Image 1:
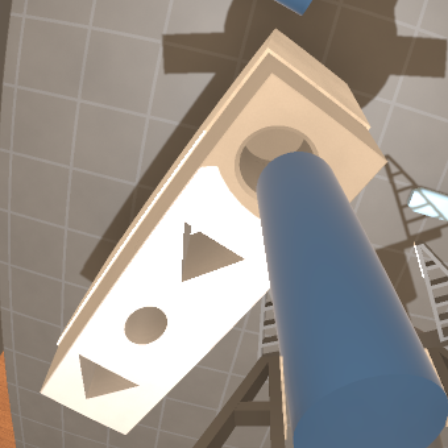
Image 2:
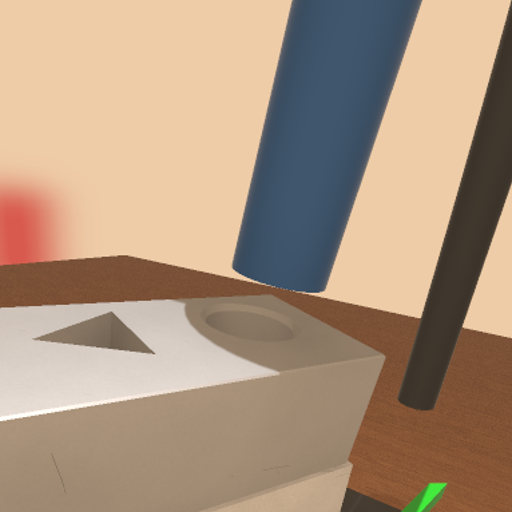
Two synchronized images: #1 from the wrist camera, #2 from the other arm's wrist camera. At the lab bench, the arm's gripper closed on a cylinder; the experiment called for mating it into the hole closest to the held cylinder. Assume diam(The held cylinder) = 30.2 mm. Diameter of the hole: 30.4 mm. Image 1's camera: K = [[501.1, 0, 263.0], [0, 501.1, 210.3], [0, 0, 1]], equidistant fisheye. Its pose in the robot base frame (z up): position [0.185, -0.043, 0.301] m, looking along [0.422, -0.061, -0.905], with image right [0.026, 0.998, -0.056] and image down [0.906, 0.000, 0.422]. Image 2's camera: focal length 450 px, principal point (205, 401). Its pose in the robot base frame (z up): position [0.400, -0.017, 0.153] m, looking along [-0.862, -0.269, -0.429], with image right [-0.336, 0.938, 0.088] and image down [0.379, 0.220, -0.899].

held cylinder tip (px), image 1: (296, 189)
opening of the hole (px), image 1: (277, 166)
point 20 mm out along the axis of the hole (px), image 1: (279, 188)
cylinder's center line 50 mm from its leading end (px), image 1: (320, 260)
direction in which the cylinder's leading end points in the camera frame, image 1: [-0.07, -0.44, 0.90]
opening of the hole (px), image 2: (250, 320)
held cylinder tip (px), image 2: (278, 276)
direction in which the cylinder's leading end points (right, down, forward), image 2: [-0.20, 0.86, 0.48]
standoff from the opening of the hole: 17.1 mm
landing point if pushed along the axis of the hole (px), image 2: (267, 327)
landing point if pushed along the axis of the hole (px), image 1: (293, 171)

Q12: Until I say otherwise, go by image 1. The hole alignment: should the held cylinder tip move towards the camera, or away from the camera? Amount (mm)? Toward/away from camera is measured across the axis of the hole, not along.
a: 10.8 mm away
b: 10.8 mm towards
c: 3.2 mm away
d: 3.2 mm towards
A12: d

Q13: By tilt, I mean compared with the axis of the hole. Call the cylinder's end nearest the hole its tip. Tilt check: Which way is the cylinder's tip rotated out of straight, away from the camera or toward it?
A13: The tip is rotated 2° away from the camera.

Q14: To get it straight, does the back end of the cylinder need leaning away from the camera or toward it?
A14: Away from the camera

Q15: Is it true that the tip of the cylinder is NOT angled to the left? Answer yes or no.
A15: no

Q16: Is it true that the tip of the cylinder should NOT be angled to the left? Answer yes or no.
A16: yes

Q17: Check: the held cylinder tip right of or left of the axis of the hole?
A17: right

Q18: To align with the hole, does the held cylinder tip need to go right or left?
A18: left

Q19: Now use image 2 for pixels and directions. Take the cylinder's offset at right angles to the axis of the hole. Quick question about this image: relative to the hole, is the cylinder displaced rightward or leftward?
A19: It's displaced rightward.
